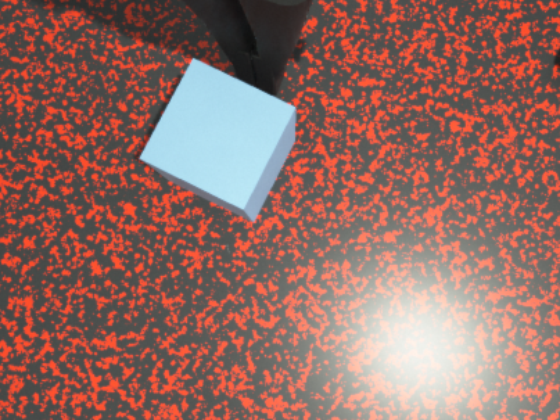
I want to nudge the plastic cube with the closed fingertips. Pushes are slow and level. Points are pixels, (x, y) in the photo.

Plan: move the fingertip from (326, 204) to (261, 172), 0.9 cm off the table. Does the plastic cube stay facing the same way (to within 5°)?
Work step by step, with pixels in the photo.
In the photo, it goes mostly left.
The center of mass is at (226, 148). Projected to the push's height, it's at (230, 155).
The push's line passes through the center of mass.
Pushing left, through the center of mass, slides it with almost no turn.
Answer: Yes
